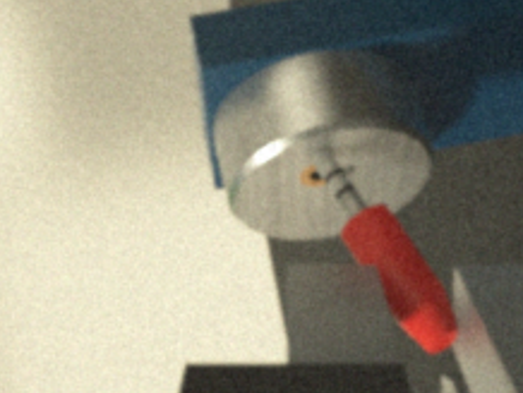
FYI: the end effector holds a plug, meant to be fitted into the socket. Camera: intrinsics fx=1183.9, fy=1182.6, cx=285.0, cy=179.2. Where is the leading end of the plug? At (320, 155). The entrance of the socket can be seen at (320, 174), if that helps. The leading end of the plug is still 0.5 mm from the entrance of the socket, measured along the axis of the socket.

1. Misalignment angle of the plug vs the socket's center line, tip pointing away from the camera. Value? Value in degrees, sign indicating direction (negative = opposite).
-4
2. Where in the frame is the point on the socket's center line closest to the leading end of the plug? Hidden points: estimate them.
(321, 176)
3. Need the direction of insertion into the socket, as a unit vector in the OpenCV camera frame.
[-0.21, -0.83, 0.52]
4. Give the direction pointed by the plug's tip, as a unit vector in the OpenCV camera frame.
[-0.48, -0.75, 0.45]
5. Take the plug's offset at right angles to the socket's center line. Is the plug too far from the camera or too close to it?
Too close to the camera, by 6.4 mm.
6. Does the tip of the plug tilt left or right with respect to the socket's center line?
left
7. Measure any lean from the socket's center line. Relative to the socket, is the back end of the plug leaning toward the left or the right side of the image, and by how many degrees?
Toward the right side, 17 degrees
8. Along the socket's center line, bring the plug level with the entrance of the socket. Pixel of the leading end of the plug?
(320, 153)
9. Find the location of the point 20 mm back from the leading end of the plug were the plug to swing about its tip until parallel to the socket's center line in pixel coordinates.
(349, 261)
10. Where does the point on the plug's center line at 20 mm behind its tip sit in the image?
(384, 251)
